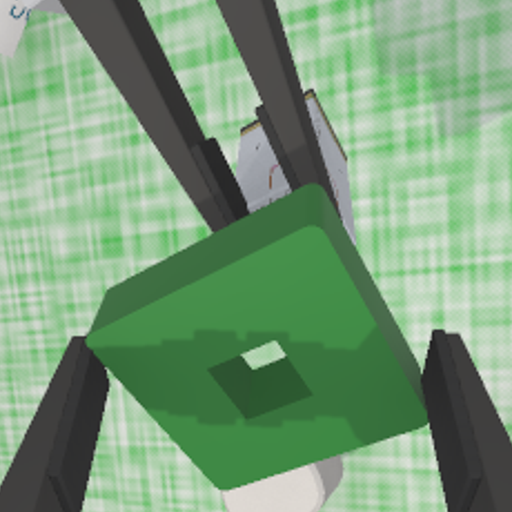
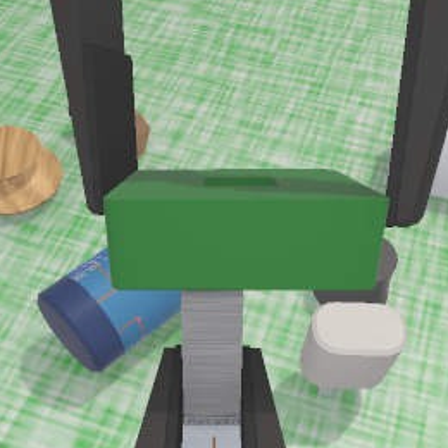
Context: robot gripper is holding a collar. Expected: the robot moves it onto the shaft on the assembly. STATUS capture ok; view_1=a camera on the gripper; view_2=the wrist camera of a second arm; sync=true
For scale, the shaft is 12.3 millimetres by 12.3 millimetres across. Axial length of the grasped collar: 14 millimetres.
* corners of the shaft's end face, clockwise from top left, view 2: (187, 278), (238, 278), (239, 291), (184, 291)
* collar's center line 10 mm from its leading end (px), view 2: (239, 203)
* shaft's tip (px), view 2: (212, 284)
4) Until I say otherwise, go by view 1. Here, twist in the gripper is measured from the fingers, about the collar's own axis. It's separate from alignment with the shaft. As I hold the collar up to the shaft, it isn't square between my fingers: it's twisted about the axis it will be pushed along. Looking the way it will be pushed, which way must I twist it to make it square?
Clockwise
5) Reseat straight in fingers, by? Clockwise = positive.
+29°
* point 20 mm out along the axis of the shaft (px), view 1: (294, 383)
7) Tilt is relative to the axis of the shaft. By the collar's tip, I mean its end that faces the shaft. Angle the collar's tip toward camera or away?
toward
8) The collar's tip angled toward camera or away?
away
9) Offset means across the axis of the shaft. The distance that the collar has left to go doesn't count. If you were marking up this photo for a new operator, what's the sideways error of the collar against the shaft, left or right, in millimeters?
Left, 5.3 mm
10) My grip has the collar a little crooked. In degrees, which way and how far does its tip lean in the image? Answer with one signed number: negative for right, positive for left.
-2°
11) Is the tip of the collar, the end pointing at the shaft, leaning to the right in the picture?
Yes
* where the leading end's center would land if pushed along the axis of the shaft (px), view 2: (237, 286)
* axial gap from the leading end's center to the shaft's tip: 6.0 mm
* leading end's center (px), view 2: (237, 256)
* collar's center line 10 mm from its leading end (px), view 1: (261, 368)
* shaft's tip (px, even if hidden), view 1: (294, 309)
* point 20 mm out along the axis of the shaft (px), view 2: (212, 179)
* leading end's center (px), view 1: (265, 332)
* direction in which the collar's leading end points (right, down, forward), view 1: [0.10, -0.67, 0.73]
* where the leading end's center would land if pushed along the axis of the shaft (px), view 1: (266, 312)
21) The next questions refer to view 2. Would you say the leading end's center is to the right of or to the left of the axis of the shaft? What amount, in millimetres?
5.0 mm right
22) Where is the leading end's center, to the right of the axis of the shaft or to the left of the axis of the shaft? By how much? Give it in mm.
5.0 mm right
